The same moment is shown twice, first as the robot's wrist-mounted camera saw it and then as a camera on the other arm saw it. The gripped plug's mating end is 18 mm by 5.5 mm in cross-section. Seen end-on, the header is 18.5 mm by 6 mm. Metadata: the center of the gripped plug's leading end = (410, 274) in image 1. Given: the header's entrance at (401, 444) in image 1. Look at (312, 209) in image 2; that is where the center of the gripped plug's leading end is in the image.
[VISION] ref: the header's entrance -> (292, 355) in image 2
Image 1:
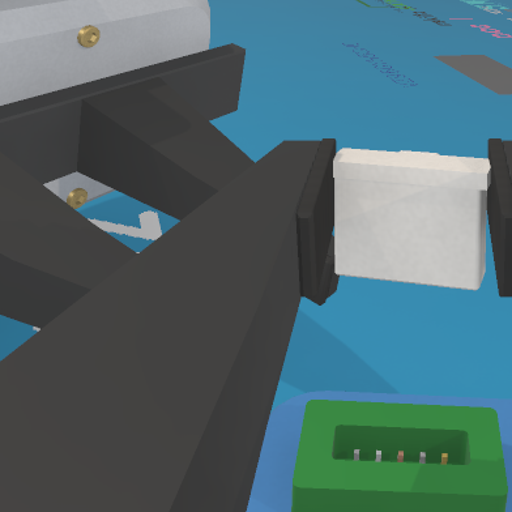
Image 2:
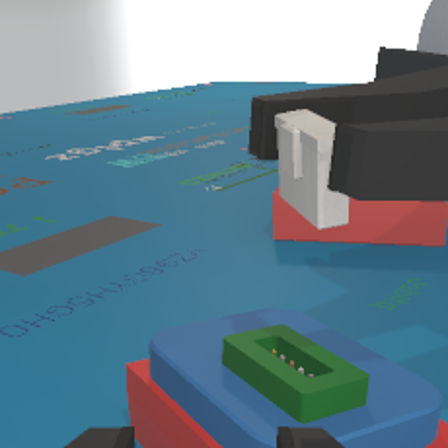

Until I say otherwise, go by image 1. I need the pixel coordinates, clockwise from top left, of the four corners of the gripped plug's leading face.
(348, 257), (485, 272), (478, 292), (333, 275)
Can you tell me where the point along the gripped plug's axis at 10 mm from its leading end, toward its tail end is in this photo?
(410, 195)
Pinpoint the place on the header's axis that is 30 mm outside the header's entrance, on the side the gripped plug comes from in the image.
(418, 250)
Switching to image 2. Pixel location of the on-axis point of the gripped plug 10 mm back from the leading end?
(311, 151)
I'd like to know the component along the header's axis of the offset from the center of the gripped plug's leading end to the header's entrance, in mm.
27.5 mm
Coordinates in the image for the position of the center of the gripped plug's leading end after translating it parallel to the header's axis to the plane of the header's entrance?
(301, 355)
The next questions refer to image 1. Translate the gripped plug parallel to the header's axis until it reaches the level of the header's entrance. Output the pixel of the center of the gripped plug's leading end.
(395, 452)
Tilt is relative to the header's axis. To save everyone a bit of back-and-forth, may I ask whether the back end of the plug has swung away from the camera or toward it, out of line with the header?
Away
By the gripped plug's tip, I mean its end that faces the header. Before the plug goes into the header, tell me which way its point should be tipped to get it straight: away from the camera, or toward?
Away
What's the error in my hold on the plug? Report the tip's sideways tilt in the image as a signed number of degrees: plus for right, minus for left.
4°
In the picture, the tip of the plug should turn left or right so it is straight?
left
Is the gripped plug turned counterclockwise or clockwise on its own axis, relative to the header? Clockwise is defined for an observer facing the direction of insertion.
clockwise
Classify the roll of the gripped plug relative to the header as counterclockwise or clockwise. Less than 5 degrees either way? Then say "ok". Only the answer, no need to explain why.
clockwise
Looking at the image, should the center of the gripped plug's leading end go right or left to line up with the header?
right
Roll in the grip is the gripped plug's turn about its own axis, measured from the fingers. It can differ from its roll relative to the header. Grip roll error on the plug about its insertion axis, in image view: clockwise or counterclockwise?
clockwise
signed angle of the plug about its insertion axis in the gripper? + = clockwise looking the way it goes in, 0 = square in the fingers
+13°
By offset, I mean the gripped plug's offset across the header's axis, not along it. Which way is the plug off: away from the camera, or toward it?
toward
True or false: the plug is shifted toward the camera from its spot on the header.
True
